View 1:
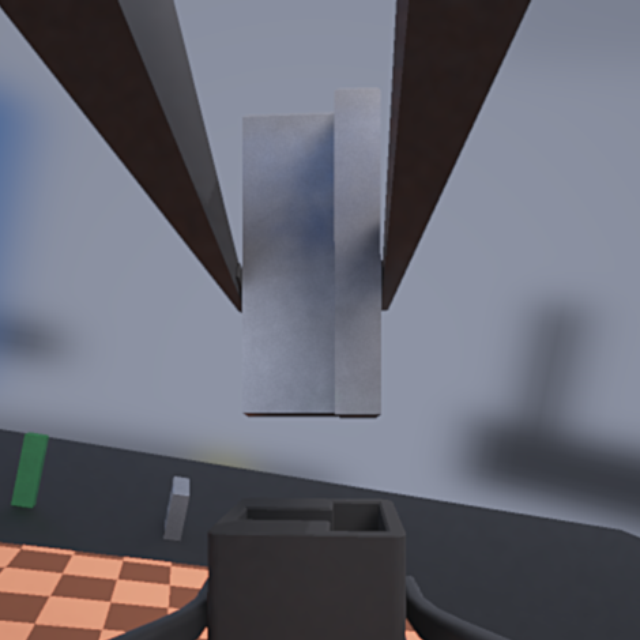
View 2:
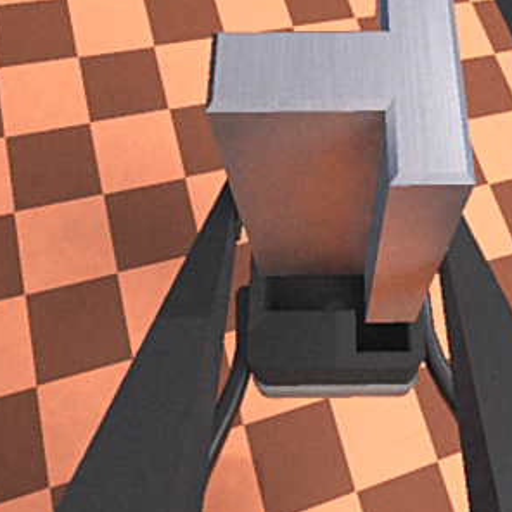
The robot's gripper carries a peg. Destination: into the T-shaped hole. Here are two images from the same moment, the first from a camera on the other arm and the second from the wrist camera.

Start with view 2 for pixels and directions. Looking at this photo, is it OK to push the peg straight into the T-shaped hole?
Yes. It's lined up and straight, so push it straight in.
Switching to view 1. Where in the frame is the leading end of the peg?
[312, 416]
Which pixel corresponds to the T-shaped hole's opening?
[311, 513]
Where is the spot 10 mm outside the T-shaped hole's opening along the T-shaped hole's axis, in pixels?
[311, 478]
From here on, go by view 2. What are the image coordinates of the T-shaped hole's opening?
[334, 279]
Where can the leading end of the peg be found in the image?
[335, 248]
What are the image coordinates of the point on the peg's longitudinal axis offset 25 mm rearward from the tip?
[335, 212]
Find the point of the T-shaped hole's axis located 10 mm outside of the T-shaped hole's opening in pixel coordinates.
[334, 269]
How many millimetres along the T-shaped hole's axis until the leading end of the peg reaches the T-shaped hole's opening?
28 mm
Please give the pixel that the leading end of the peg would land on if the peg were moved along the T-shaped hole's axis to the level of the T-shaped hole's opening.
[335, 279]
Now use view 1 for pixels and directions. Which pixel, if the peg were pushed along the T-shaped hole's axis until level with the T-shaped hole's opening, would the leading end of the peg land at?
[312, 513]
